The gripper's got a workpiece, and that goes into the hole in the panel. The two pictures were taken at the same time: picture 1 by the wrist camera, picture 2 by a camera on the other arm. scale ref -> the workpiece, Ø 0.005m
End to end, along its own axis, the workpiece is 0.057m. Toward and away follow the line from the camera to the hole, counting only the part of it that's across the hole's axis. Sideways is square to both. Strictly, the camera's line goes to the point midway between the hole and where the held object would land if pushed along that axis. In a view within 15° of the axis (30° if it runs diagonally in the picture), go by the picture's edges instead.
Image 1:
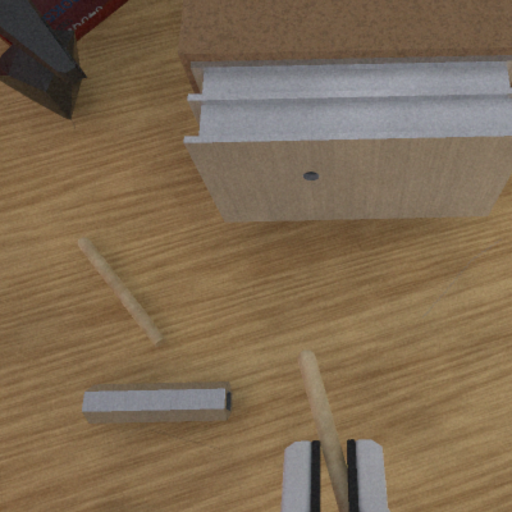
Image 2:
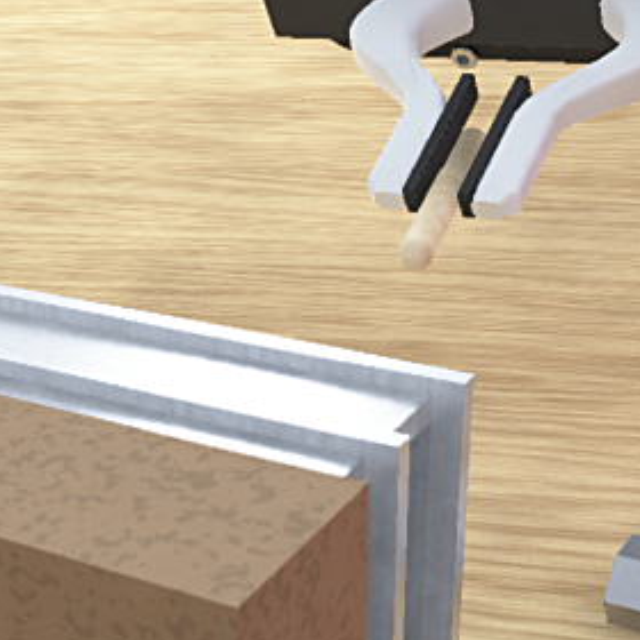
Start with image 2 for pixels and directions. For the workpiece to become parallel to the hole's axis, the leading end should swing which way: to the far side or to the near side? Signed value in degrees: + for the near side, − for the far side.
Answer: -12
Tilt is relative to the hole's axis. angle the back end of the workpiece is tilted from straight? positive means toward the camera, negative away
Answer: -12°
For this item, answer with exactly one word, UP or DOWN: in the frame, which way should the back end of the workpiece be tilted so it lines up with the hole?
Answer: DOWN
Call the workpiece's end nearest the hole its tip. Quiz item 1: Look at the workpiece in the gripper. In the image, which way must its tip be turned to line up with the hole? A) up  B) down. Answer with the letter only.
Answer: A
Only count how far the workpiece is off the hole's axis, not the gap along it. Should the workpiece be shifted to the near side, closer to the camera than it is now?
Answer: No
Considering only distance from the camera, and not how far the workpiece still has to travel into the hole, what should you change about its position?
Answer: Move it farther from the camera
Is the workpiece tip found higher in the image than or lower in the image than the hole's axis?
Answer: Higher
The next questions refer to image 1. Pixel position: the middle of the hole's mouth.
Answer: (311, 176)
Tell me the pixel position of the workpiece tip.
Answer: (304, 350)
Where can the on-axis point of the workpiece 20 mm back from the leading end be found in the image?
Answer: (324, 422)
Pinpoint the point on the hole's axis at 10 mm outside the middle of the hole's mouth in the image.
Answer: (311, 204)
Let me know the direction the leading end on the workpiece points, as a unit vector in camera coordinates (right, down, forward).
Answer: [-0.29, -0.92, 0.28]
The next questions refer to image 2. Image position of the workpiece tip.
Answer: (413, 259)
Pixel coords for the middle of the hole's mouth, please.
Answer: (183, 467)
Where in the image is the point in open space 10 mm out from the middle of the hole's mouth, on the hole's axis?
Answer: (228, 432)
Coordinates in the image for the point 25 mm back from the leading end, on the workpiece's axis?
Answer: (441, 202)
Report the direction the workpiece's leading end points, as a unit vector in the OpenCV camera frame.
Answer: [-0.33, 0.53, -0.78]
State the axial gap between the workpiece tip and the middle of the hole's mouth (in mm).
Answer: 58.0
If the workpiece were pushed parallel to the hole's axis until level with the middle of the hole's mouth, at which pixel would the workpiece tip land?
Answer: (192, 429)
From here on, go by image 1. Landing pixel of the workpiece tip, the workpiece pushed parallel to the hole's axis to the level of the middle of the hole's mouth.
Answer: (304, 167)
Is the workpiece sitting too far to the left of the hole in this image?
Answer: Yes
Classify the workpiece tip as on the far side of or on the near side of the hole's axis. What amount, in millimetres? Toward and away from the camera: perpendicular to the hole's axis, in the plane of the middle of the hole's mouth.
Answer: 5.1 mm to the near side
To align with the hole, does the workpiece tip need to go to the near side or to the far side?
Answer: Far side
